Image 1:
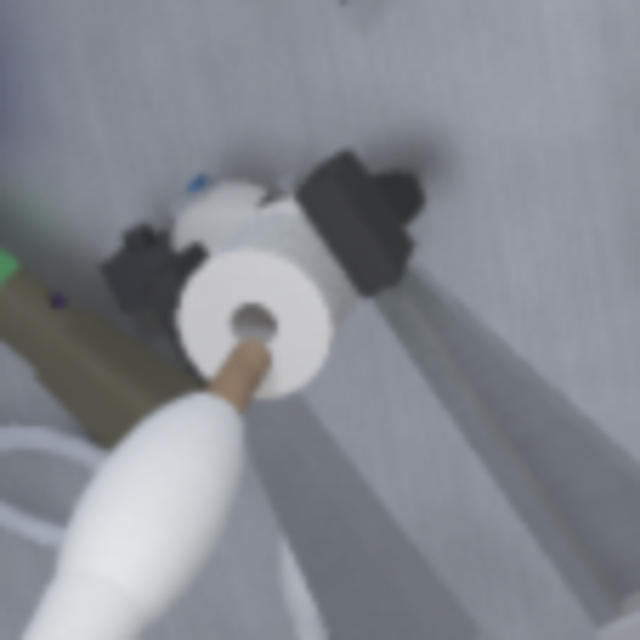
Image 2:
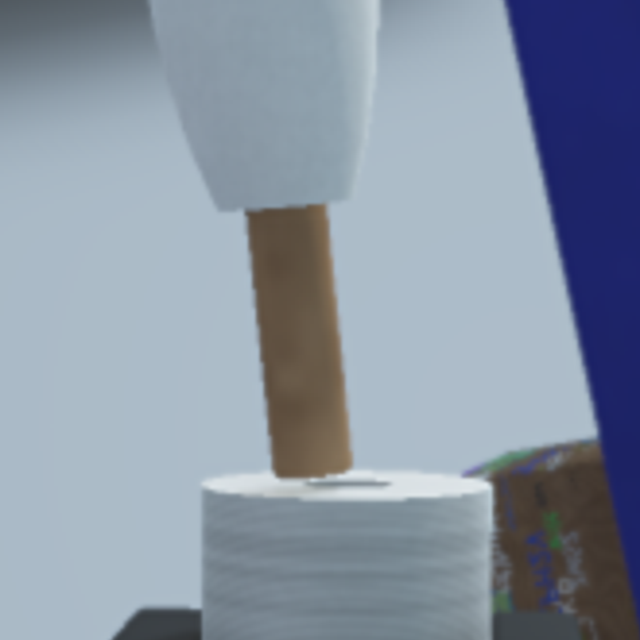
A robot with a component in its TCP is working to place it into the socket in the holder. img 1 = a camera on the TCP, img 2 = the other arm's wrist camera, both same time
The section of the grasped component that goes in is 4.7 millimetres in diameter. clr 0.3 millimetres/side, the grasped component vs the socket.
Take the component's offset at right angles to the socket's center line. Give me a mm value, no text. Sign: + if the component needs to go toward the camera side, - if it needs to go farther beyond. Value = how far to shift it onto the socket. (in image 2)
-2.6

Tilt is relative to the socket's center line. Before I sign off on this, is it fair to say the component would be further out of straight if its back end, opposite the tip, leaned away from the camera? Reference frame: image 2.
No

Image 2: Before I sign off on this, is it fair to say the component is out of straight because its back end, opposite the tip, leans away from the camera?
No

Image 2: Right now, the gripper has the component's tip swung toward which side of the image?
Right

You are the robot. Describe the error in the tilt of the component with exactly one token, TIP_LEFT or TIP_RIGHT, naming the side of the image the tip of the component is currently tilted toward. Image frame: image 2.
TIP_RIGHT

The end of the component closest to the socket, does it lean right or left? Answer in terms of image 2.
It leans right.

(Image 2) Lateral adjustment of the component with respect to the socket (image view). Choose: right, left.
Right

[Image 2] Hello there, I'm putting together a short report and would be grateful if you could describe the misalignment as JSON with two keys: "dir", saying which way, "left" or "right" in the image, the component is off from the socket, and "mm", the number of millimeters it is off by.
{"dir": "left", "mm": 2.0}
